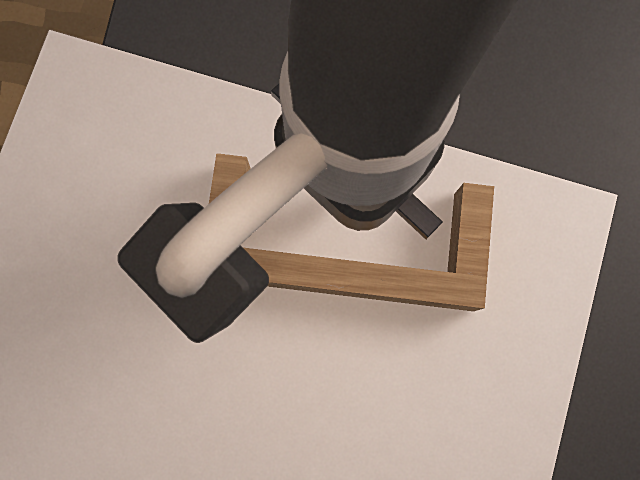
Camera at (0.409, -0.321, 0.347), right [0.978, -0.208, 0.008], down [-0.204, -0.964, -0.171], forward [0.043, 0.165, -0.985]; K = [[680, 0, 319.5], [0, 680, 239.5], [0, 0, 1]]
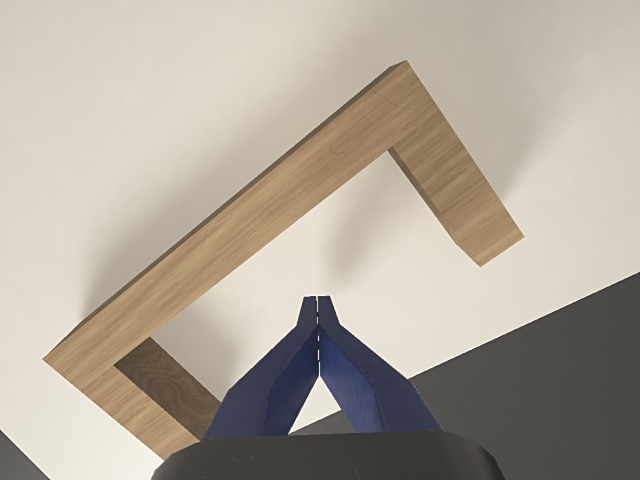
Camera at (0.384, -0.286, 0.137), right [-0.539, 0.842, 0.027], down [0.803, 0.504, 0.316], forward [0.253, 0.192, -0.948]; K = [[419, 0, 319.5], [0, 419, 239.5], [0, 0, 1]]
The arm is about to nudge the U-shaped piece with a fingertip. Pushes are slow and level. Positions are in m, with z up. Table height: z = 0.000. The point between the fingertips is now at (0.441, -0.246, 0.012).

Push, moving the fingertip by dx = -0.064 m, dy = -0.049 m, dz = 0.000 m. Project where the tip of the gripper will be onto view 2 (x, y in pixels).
(292, 58)

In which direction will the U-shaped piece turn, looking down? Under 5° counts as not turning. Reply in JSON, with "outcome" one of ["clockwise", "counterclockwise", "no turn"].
{"outcome": "counterclockwise"}
